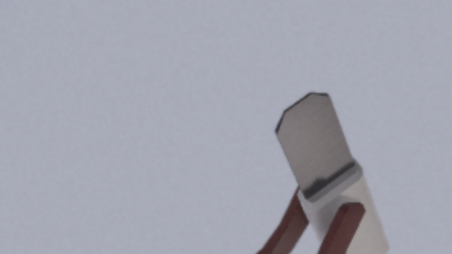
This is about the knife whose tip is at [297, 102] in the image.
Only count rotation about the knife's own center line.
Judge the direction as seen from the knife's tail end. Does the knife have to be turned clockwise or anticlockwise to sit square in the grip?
clockwise
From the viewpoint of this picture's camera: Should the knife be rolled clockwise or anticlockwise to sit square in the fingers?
anticlockwise
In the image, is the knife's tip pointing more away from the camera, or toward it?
toward
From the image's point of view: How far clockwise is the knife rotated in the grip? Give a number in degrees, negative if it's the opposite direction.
18.0
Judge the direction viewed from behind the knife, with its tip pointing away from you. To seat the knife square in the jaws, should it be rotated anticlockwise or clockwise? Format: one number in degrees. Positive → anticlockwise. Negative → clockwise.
-18.0
